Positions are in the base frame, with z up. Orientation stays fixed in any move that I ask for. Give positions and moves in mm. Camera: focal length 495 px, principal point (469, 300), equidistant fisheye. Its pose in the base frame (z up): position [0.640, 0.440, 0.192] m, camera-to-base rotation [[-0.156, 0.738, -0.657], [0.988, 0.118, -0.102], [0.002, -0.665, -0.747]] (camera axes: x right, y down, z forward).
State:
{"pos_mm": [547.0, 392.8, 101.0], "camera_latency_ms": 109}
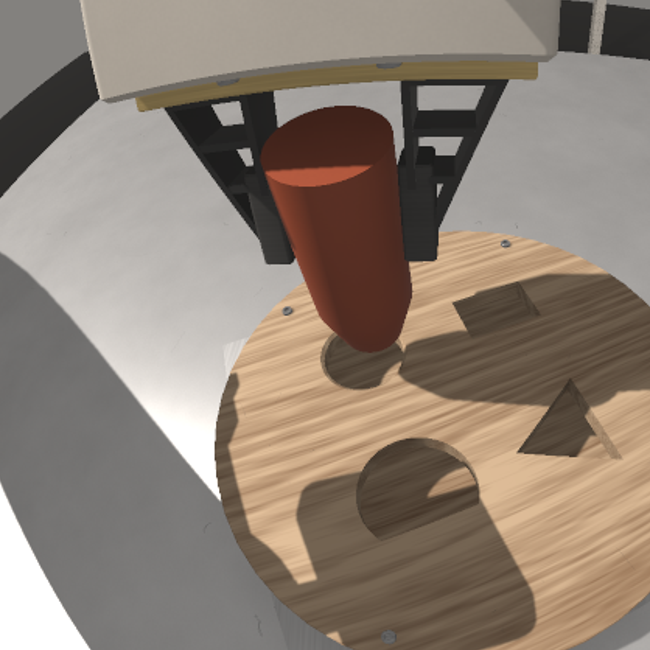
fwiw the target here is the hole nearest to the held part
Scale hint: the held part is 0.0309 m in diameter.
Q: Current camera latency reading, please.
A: 109 ms

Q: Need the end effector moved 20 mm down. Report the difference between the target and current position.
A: [0.0, 0.0, -20.0]

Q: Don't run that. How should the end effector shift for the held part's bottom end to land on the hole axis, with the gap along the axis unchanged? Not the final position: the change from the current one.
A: [-3.2, -8.2, 0.0]
